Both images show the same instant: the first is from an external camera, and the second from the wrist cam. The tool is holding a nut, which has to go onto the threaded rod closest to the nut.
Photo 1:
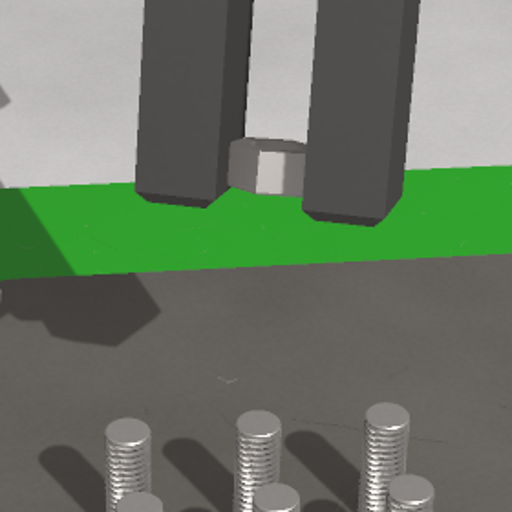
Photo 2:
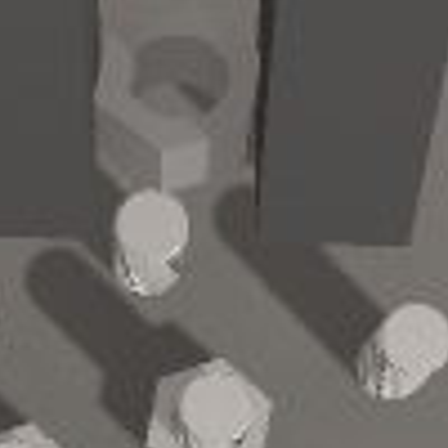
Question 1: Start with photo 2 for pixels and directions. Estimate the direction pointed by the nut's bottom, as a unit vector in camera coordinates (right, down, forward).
[-0.04, 0.42, 0.91]
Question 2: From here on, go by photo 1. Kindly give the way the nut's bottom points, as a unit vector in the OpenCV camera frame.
[-0.09, 0.95, 0.30]
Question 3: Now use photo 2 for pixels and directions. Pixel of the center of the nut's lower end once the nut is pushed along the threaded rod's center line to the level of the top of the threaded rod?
(160, 230)
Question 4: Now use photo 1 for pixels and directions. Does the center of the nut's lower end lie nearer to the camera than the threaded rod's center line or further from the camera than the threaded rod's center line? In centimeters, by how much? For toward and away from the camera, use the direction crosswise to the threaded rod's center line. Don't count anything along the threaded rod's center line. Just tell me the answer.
0.06 cm nearer
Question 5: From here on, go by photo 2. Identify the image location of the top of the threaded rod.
(152, 224)
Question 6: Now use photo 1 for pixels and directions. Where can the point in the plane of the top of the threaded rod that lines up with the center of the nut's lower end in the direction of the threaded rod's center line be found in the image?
(263, 425)
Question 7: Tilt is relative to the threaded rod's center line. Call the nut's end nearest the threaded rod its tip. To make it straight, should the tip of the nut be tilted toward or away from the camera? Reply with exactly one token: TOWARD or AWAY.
AWAY
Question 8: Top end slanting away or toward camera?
away
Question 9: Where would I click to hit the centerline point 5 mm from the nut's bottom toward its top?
(276, 146)
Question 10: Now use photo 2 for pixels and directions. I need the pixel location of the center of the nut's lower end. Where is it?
(176, 123)
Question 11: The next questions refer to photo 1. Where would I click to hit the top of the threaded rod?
(258, 422)
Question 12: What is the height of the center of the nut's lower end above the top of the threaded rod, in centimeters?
3.47
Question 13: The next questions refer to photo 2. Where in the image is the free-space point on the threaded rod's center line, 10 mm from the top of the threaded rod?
(155, 198)
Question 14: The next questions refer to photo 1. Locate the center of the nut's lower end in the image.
(272, 188)
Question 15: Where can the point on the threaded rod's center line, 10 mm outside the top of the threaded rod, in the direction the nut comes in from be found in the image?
(261, 358)
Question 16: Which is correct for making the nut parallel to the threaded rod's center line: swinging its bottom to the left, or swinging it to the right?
Right
